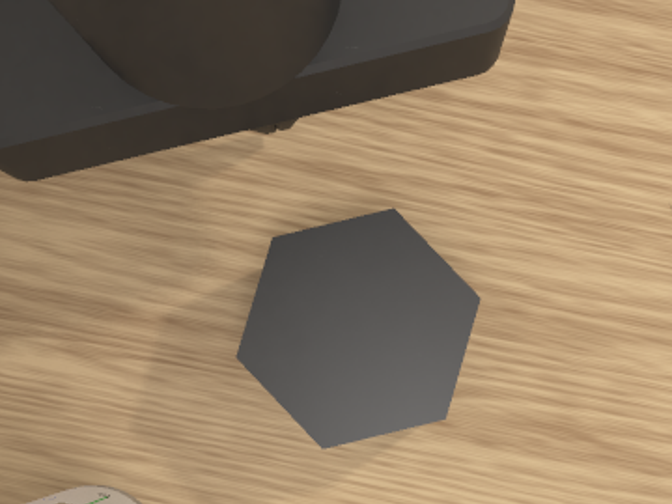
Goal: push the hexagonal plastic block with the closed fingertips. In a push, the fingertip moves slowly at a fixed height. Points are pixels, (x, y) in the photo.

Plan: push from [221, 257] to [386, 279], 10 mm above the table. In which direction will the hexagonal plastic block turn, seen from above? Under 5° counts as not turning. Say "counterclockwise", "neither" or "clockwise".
clockwise
